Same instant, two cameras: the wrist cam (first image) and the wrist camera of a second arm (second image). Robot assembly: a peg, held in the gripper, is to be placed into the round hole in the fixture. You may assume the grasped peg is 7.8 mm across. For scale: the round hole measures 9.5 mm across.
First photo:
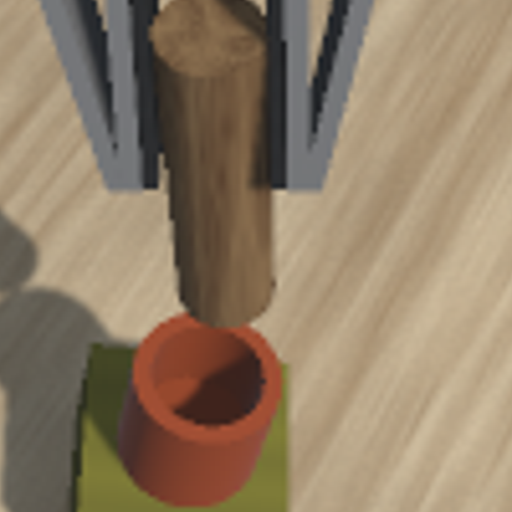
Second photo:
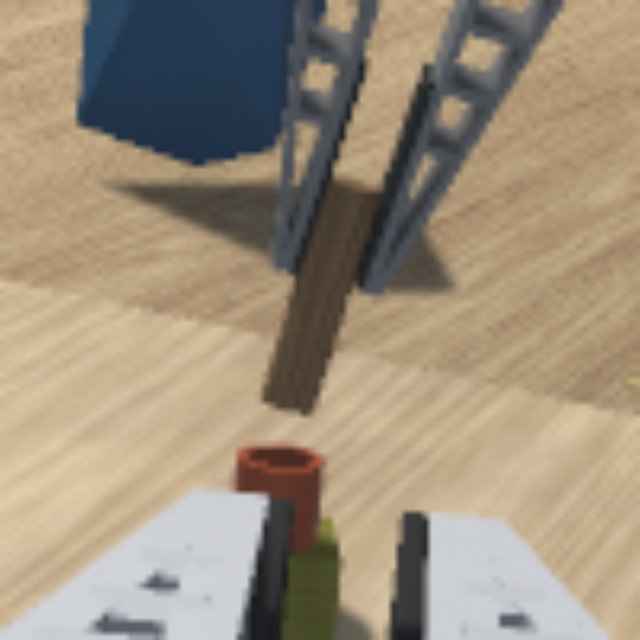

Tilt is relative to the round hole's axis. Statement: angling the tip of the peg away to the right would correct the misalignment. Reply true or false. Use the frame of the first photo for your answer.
false

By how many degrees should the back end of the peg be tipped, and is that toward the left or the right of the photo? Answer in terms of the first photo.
11°, toward the right.

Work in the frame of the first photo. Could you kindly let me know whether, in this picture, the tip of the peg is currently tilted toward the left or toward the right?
The tip is tilted toward the right.

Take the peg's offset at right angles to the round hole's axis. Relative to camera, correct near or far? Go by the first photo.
Near

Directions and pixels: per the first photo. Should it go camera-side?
Yes.

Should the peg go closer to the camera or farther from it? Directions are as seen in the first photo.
Closer

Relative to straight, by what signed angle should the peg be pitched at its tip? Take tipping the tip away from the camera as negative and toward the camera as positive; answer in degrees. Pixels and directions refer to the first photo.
+3°
